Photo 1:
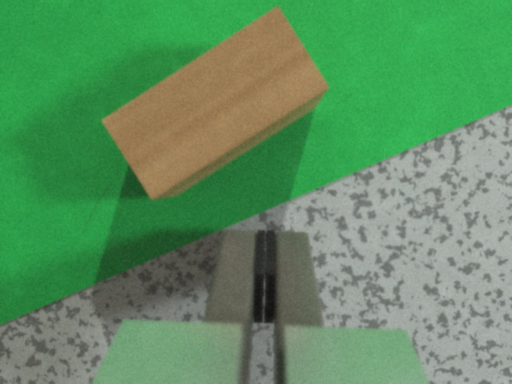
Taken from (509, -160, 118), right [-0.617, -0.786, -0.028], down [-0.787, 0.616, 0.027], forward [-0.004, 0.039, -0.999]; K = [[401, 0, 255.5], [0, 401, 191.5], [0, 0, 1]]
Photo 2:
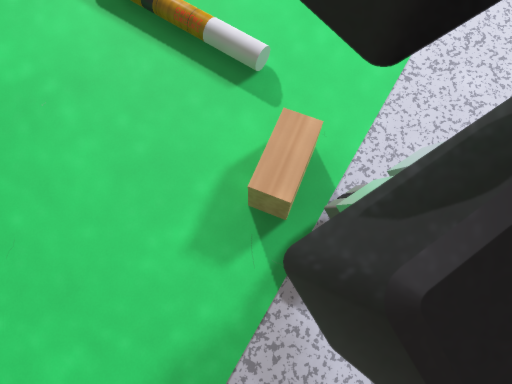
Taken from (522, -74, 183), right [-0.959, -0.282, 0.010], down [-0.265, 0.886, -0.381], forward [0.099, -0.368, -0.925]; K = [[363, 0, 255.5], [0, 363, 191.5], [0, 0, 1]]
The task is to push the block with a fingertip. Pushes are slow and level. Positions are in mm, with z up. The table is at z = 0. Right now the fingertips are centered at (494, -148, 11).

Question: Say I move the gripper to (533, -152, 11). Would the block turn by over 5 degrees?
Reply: Yes

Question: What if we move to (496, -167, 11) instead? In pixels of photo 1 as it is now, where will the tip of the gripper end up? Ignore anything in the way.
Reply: (319, 203)

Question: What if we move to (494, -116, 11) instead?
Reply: (173, 324)
